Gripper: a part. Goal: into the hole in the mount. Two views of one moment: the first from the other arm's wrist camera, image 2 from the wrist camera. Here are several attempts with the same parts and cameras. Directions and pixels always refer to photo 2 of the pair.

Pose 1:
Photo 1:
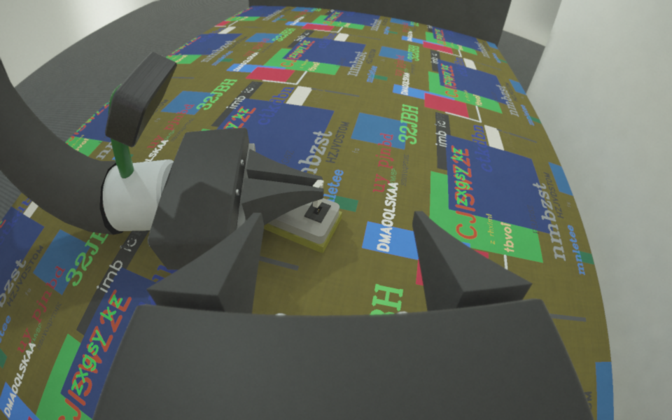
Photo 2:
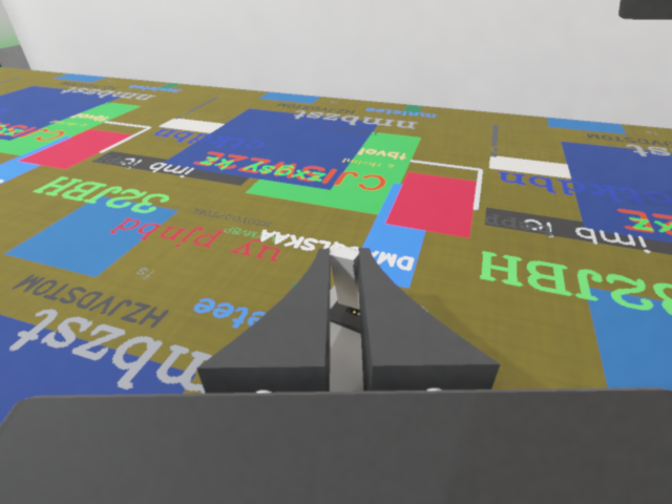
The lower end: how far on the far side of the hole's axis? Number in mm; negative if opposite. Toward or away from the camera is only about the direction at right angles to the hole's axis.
-0.3
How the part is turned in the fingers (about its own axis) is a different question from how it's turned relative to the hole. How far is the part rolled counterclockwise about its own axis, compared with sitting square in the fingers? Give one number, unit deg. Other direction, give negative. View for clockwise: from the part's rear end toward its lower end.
-30.3
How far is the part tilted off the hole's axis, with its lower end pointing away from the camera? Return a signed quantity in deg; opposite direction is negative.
-1.4
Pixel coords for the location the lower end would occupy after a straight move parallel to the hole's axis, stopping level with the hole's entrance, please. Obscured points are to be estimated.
(351, 311)
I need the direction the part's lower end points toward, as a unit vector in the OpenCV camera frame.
[0.14, 0.82, 0.56]
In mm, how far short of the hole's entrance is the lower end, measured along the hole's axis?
4.6 mm

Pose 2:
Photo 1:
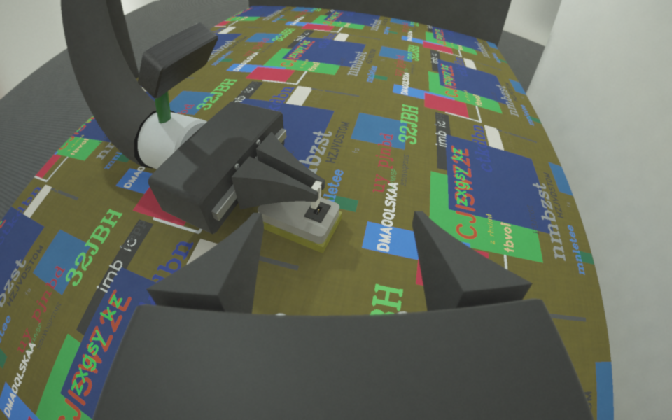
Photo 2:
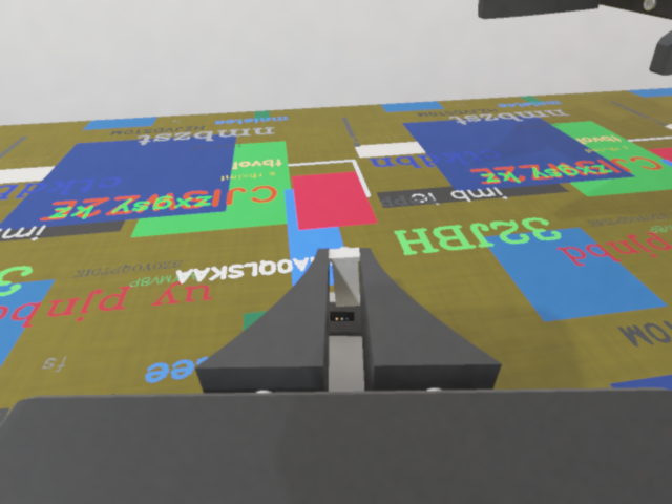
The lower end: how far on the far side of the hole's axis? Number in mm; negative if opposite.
-1.2
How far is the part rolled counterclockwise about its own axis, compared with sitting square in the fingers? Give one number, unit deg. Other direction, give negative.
0.0
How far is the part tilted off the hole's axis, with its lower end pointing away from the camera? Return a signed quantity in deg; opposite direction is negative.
-0.3
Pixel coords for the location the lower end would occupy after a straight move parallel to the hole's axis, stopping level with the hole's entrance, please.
(347, 318)
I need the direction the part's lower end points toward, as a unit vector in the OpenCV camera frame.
[0.07, 0.81, 0.58]
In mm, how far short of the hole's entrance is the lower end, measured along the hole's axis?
8.7 mm

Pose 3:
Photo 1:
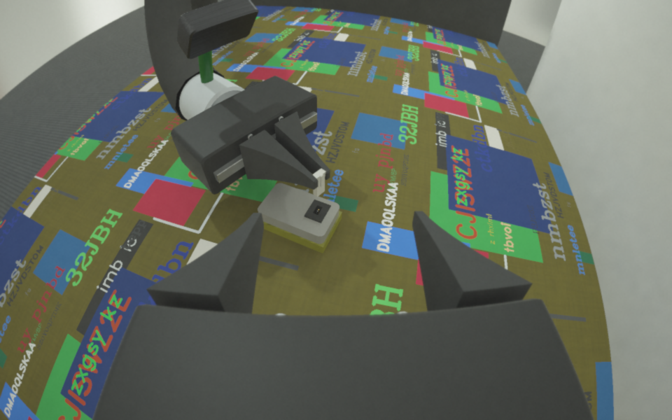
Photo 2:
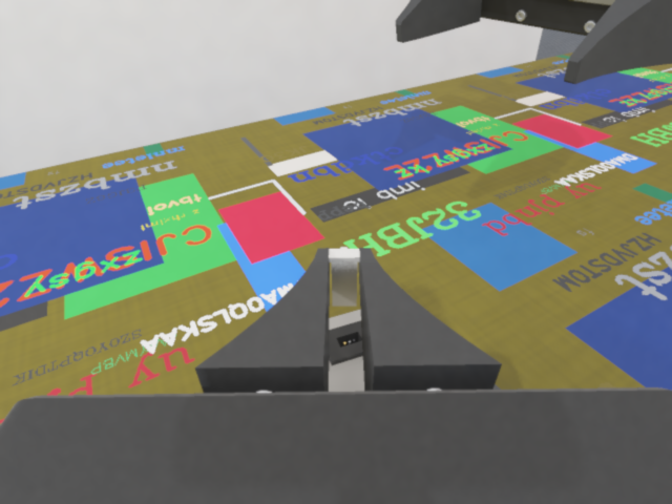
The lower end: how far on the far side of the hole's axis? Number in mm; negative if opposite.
-0.2
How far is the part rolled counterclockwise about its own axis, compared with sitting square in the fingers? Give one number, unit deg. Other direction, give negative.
0.0
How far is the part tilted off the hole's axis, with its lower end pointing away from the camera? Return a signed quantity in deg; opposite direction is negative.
-0.5
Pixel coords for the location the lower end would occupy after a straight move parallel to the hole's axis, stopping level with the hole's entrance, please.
(346, 339)
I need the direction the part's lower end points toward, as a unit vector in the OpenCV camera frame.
[0.01, 0.81, 0.59]
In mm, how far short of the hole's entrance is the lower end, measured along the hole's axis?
21.4 mm

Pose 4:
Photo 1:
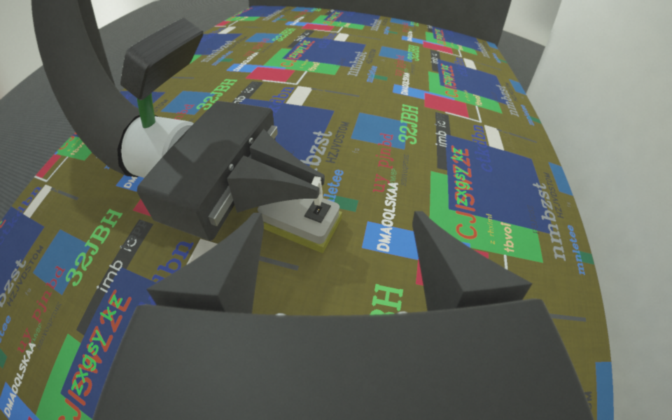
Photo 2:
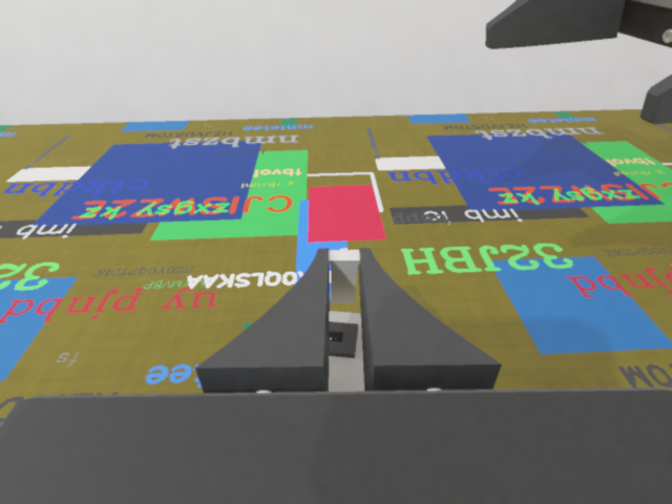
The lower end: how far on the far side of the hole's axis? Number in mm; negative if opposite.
+2.3
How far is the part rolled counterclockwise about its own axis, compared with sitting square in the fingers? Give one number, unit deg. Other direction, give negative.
+1.6
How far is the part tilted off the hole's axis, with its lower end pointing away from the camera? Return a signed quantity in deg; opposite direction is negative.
+6.5
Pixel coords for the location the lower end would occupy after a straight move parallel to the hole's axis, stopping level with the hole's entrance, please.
(342, 331)
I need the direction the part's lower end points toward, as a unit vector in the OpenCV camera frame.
[-0.03, 0.74, 0.68]
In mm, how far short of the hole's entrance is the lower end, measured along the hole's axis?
18.1 mm
